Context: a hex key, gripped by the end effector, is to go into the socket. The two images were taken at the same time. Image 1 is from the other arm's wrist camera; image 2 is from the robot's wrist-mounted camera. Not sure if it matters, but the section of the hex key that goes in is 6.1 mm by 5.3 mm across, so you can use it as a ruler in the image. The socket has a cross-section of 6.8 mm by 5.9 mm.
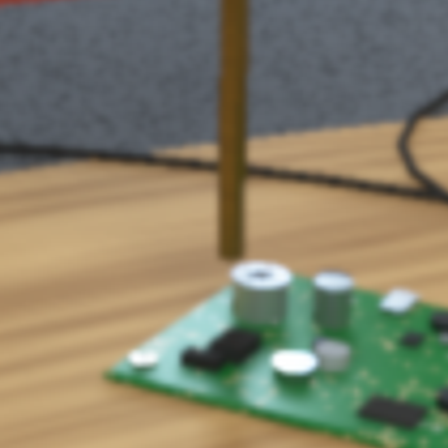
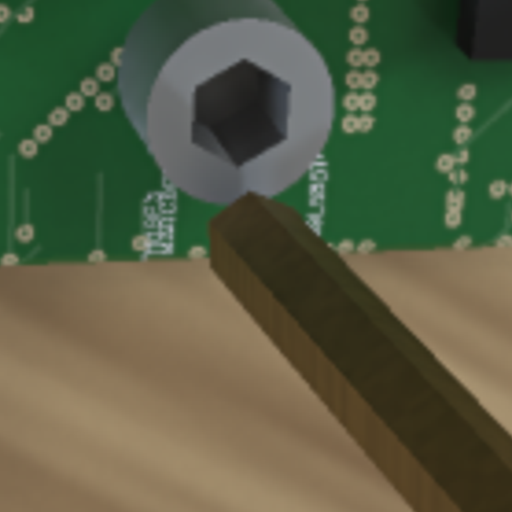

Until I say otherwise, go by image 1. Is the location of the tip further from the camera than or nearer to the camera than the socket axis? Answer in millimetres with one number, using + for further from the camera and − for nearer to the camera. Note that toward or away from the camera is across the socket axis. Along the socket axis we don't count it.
3
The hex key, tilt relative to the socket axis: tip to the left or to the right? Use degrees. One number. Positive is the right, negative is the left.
1
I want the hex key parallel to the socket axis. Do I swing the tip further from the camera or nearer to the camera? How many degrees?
4° nearer
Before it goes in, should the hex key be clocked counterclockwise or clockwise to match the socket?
clockwise
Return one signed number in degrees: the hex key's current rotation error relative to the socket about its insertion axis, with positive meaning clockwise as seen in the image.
-6
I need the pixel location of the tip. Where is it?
(230, 257)
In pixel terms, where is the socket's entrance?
(261, 275)
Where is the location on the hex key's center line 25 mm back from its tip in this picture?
(232, 140)
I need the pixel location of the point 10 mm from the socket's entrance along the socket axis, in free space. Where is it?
(263, 228)
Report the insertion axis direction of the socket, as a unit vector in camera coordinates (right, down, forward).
[-0.06, 0.89, 0.46]
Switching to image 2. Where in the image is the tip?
(249, 235)
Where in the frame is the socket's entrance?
(240, 113)
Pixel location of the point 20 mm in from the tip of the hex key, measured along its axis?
(367, 367)
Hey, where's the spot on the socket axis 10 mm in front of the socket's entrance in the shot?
(283, 170)
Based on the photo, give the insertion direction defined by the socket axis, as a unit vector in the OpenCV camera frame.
[-0.19, -0.48, 0.86]
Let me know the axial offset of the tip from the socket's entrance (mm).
3
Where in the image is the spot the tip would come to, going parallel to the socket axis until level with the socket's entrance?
(238, 220)
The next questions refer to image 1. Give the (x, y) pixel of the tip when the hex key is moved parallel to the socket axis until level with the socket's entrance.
(230, 269)
